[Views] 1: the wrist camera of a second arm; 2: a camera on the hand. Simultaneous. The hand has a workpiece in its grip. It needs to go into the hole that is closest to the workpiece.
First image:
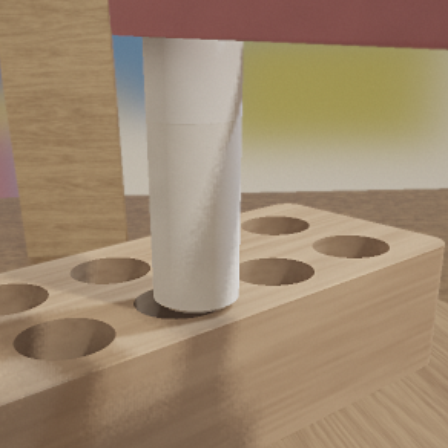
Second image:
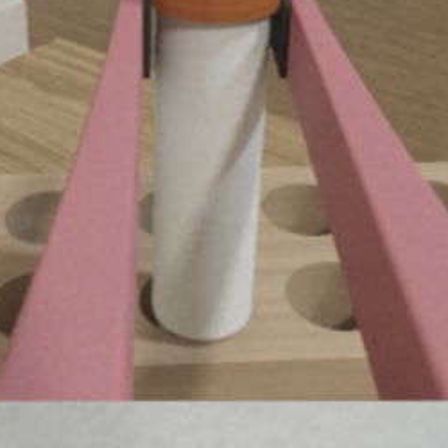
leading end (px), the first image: (196, 297)
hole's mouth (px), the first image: (179, 301)
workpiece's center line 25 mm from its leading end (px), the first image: (194, 203)
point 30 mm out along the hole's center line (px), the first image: (174, 187)
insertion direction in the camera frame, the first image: [0.04, 0.90, 0.44]
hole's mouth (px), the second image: (190, 299)
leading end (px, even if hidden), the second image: (201, 307)
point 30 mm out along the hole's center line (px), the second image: (192, 190)
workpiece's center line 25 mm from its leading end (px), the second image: (205, 216)
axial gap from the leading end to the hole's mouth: 1.7 mm
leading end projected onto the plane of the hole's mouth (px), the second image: (201, 313)
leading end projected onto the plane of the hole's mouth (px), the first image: (196, 303)
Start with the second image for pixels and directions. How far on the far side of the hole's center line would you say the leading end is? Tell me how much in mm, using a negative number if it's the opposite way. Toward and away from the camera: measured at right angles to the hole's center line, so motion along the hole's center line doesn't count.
-4.4
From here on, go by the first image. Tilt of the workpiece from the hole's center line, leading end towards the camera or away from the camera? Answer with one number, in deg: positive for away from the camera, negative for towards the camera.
+1
